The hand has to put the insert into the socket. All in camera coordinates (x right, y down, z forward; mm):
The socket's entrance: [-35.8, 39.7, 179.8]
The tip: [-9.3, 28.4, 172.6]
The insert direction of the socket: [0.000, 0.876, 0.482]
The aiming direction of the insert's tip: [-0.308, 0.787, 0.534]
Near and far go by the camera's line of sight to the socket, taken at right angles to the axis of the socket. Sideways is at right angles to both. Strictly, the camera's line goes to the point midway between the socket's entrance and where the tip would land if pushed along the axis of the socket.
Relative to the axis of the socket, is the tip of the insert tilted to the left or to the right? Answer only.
left

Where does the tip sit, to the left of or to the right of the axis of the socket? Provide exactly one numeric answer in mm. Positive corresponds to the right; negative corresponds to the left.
+26

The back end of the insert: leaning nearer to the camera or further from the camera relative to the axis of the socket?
nearer

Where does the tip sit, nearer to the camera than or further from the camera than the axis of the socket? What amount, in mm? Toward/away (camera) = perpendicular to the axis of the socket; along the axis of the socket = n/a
nearer, 5 mm
